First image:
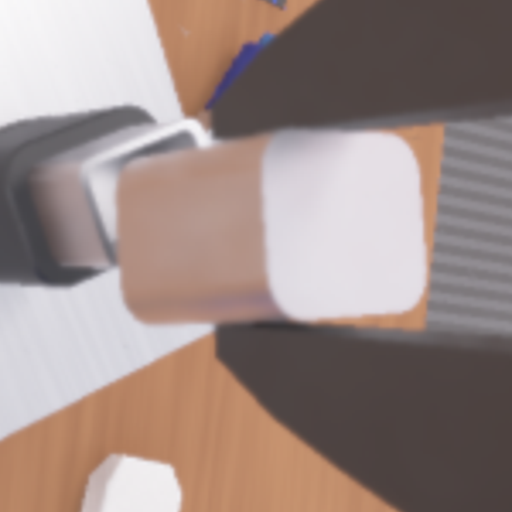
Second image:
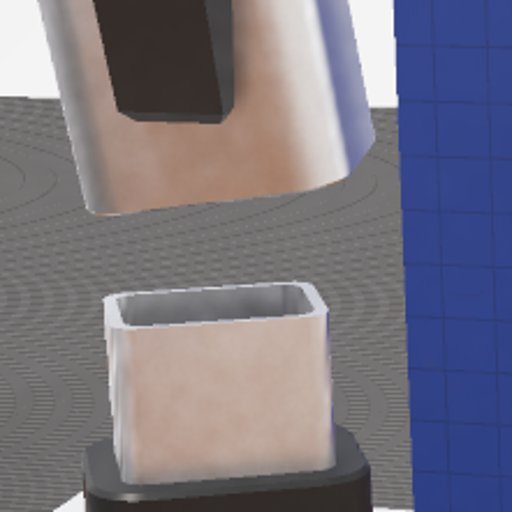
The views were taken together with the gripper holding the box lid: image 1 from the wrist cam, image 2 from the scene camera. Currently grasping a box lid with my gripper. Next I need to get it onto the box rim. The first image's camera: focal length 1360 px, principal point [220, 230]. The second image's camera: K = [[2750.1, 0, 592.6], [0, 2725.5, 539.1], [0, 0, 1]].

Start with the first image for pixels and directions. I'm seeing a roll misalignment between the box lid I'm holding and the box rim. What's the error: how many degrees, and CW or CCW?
20° CW
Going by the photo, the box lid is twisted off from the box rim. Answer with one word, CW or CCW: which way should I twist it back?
CCW
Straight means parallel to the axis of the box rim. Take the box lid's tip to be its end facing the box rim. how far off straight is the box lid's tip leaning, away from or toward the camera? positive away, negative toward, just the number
-7°
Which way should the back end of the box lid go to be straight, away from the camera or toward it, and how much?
Toward the camera, 7 degrees.
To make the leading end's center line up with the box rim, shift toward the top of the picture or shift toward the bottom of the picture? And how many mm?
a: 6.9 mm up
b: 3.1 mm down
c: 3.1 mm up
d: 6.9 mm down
a
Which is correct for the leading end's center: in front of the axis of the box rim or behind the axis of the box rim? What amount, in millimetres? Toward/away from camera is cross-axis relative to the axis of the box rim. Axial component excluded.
1.1 mm in front
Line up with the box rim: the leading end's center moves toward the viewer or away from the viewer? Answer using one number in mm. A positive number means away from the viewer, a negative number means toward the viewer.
1.1
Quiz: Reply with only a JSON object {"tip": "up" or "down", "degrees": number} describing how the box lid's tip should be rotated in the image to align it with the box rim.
{"tip": "up", "degrees": 5}
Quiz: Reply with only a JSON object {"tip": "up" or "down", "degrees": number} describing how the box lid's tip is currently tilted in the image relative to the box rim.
{"tip": "down", "degrees": 5}
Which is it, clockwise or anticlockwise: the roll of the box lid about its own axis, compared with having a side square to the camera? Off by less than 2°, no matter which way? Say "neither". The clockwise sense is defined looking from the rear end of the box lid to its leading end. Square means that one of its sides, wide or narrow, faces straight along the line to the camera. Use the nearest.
Clockwise
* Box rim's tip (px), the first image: [155, 192]
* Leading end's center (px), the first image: [197, 241]
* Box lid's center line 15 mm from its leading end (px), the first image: [273, 232]
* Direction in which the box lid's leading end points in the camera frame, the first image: [-0.67, 0.08, 0.74]
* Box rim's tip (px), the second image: [214, 304]
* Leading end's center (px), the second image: [233, 175]
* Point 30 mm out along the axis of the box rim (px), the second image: [196, 13]
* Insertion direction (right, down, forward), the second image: [0.02, 0.95, 0.32]
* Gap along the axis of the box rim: 12.2 mm
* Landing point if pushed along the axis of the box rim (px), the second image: [240, 289]
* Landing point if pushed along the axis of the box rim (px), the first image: [150, 240]
